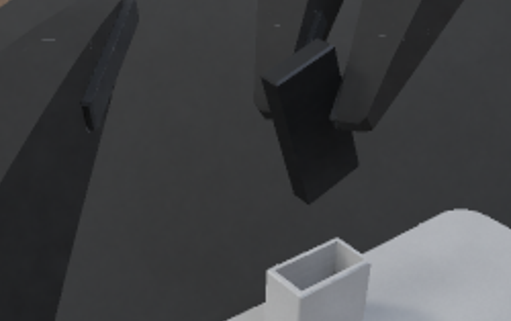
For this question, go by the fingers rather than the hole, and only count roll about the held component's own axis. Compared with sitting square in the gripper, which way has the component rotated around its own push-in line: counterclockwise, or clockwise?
It has rotated clockwise, by 27.0 degrees.

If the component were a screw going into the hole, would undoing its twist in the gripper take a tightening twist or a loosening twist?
It would take a loosening twist of 27.0 degrees.

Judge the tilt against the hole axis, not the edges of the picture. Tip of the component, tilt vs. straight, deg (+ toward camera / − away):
-15.3°

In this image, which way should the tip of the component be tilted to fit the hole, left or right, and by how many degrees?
Left, 13.6 degrees

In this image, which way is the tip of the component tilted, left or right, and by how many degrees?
Right, 13.6 degrees

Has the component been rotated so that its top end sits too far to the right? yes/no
no

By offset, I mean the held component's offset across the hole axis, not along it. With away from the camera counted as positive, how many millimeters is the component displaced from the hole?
6 mm
